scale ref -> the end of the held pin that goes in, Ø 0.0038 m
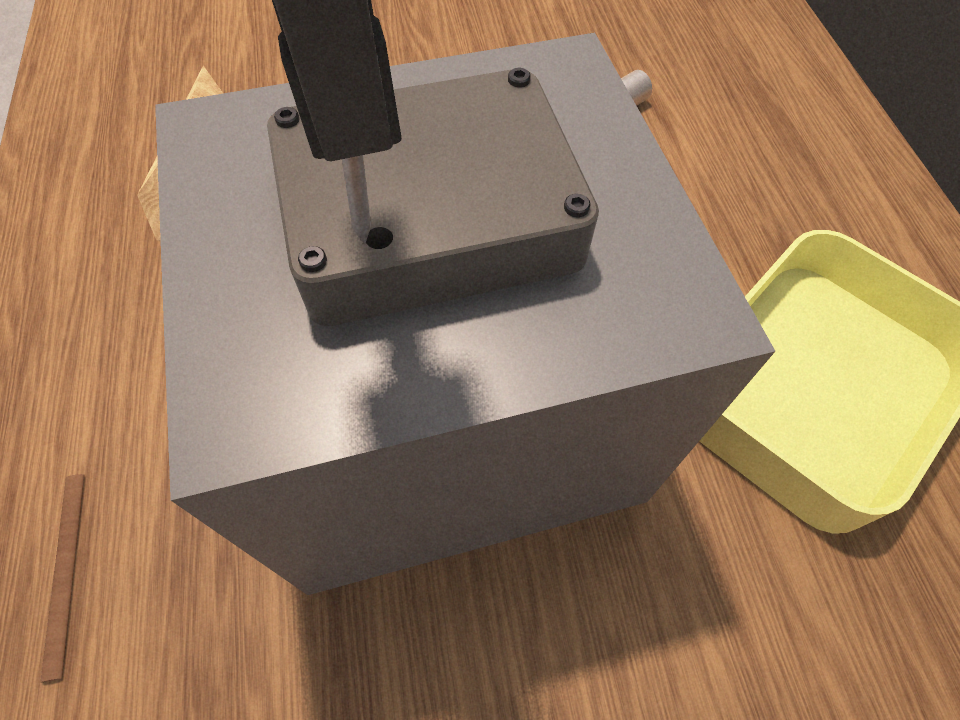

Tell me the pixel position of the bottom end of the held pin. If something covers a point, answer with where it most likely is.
(364, 243)
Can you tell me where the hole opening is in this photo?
(379, 237)
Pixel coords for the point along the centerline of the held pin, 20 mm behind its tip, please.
(354, 175)
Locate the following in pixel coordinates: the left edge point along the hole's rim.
(365, 240)
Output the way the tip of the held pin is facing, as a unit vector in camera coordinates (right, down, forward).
[-0.08, 0.45, 0.89]
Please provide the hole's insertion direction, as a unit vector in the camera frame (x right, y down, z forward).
[-0.01, 0.48, 0.88]
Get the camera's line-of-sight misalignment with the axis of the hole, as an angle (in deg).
40°
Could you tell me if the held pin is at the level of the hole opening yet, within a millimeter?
no
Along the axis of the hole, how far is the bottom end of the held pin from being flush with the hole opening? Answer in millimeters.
9.4 mm
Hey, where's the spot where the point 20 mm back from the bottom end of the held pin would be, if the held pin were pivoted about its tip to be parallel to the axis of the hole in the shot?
(347, 172)
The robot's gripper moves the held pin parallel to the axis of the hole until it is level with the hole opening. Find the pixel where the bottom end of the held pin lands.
(370, 270)
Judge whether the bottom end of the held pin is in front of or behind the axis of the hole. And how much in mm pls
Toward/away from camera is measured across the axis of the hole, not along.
in front, 8.6 mm
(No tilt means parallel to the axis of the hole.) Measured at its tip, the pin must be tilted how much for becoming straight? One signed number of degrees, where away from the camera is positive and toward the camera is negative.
-3°
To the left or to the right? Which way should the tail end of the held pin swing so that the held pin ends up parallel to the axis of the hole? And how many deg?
left, 3°
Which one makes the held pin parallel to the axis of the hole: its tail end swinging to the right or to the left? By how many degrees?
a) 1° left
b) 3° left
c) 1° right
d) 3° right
b
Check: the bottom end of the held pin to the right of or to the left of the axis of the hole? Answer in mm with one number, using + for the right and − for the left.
-3.4
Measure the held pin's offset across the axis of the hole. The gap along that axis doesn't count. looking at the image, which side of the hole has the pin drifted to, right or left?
left
